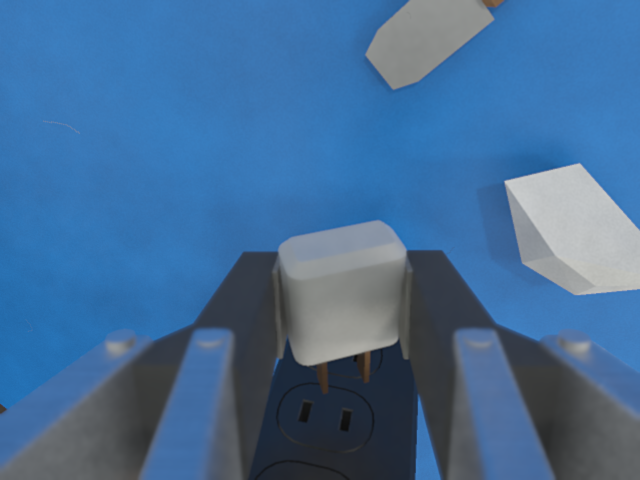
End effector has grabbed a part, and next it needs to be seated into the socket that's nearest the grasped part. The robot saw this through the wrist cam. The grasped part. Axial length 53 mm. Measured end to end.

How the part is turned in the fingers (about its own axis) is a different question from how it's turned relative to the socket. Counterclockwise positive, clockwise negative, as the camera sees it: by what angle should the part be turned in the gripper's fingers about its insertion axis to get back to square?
-18°
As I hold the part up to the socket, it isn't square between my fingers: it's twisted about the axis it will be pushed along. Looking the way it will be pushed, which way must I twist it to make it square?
Clockwise
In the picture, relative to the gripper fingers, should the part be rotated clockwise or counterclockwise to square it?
It should be rotated clockwise.
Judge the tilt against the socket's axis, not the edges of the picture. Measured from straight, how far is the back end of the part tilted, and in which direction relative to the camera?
6°, toward the camera
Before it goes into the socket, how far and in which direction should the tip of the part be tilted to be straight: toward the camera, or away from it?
6° toward the camera
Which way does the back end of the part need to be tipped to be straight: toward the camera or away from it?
The back end needs to be tipped away from the camera.
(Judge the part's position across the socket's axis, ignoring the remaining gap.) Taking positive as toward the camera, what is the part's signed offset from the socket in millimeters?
-3.6 mm
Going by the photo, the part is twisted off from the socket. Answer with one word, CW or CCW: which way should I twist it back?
CW
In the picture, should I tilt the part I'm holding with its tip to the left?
Yes
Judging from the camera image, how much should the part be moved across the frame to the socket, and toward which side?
4.0 mm toward the left
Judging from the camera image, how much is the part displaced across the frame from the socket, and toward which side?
4.0 mm toward the right
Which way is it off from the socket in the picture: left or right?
Right
